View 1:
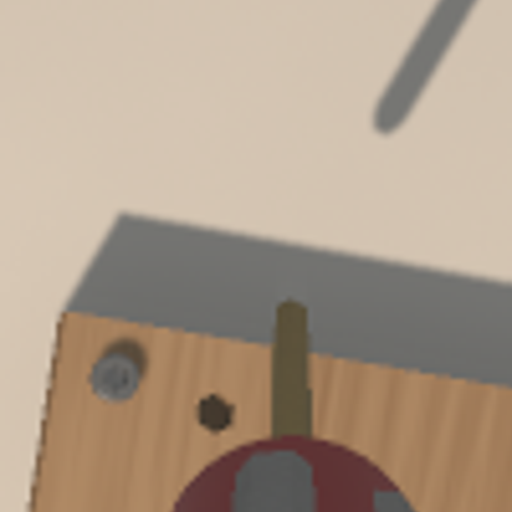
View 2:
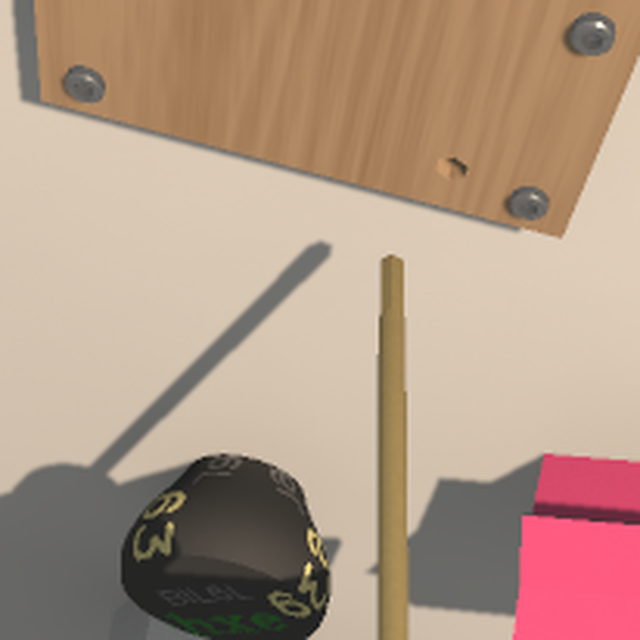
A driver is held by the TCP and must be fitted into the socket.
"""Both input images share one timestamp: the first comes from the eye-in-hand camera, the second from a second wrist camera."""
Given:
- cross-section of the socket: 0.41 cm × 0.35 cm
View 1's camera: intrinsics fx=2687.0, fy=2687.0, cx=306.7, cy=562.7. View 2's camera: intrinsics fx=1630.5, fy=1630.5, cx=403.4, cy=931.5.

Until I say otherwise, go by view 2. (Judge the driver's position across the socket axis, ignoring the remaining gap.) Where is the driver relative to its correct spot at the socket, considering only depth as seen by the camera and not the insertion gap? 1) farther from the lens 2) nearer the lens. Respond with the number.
1

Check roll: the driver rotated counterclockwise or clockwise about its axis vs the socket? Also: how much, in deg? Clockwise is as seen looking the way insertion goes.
Unclear from this view: somewhere between 5° counterclockwise and 40° counterclockwise. I'd look again from closer, or from another side.

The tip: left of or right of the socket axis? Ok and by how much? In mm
4.9 mm left

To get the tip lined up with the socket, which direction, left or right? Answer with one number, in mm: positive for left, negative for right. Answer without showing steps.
-4.9

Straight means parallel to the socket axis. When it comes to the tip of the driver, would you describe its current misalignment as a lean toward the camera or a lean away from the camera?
Away

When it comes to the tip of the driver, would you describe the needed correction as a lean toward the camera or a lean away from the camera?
Toward

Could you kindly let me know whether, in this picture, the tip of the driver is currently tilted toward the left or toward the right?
The tip is tilted toward the left.
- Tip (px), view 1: (290, 315)
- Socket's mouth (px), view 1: (215, 412)
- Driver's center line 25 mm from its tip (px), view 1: (291, 379)
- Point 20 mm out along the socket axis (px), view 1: (249, 407)
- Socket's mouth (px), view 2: (451, 168)
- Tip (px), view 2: (391, 264)
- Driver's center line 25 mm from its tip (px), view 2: (392, 410)
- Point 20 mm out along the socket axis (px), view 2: (423, 315)
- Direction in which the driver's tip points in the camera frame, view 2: [-0.01, -0.87, 0.49]
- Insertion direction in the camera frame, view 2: [0.17, -0.96, 0.23]
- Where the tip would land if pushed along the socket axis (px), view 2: (402, 210)
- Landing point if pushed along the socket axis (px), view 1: (276, 319)

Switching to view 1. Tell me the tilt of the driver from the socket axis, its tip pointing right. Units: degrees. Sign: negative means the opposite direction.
10

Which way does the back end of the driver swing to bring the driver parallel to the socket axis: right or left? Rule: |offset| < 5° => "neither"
Right
